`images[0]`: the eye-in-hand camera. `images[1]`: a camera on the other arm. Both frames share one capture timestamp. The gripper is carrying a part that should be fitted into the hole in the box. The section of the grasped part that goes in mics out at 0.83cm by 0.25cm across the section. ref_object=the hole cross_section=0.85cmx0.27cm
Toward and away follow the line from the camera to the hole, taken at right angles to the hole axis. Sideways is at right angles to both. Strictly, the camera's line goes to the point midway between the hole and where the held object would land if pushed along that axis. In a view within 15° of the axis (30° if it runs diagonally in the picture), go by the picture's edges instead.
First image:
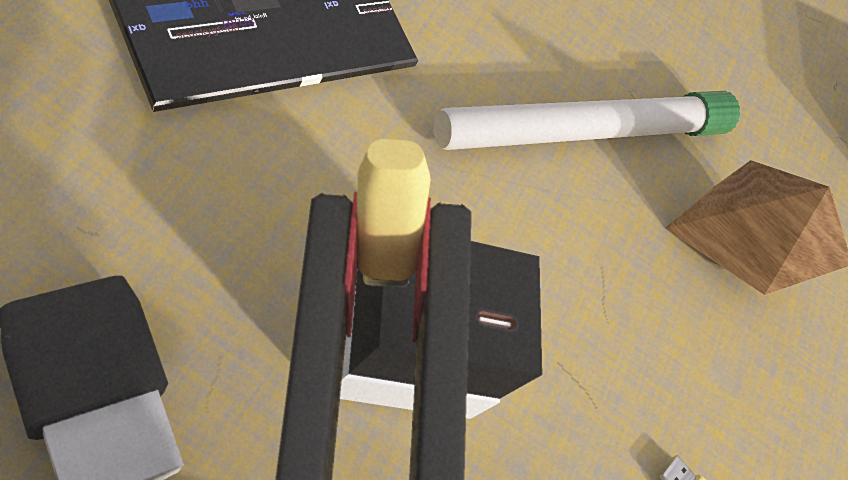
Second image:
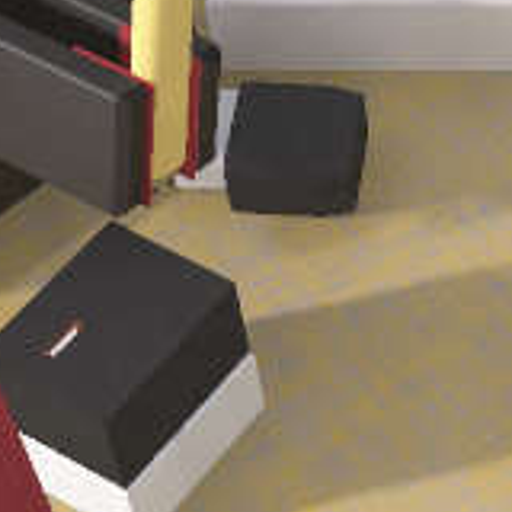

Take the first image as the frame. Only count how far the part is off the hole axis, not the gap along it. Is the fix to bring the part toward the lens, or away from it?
Away from the lens, 18 mm.
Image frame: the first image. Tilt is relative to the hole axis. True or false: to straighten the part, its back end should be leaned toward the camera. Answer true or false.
false
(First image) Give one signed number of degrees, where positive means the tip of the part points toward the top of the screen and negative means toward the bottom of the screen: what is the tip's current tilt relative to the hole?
-13
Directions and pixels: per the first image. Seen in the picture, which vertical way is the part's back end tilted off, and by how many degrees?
Up, 13°
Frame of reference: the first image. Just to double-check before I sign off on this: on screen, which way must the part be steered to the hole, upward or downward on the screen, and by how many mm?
Downward, 19 mm
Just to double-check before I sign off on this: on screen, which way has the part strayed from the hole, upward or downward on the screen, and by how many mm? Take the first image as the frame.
Upward, 19 mm
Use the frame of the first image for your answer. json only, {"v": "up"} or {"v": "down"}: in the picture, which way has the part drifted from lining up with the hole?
{"v": "up"}
